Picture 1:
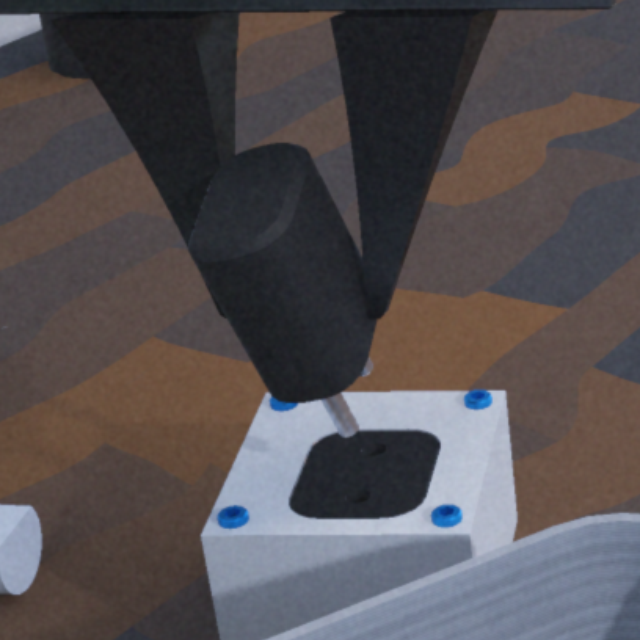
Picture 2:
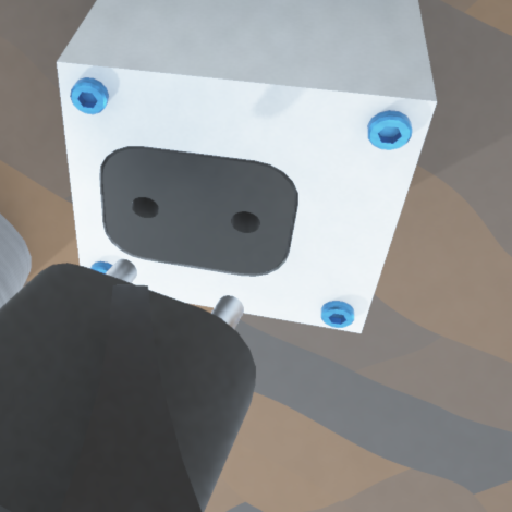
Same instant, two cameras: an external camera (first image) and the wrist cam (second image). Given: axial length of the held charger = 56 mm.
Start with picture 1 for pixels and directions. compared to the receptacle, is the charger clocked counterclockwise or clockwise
clockwise
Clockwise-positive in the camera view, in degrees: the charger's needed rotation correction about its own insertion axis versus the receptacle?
-2°
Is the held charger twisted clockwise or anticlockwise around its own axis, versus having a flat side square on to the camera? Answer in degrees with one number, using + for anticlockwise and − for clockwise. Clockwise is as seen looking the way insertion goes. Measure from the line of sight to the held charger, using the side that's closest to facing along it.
-27
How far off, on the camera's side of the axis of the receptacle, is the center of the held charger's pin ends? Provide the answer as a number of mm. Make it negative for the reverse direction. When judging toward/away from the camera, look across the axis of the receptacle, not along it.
-0.2
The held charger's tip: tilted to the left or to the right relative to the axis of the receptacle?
Right
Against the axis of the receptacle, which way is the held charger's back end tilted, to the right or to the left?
Left
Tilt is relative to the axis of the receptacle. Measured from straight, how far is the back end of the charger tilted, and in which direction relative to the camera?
8°, toward the camera
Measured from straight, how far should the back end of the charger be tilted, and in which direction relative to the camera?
8°, away from the camera
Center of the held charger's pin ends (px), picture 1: [357, 400]
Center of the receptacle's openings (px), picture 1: [366, 472]
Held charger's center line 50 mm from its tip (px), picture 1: [258, 216]
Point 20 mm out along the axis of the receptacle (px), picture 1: [355, 391]
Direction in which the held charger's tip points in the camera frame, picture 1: [0.28, 0.72, 0.63]
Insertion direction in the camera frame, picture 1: [0.03, 0.87, 0.49]
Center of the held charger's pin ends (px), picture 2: [178, 286]
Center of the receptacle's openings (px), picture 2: [194, 214]
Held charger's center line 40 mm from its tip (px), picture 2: [50, 461]
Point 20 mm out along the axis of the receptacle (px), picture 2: [173, 296]
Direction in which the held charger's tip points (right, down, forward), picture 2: [0.43, -0.39, 0.81]
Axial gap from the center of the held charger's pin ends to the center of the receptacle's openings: 17.6 mm
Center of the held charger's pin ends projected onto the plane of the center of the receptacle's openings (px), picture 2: [195, 215]
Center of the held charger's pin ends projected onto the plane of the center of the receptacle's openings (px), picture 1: [367, 471]
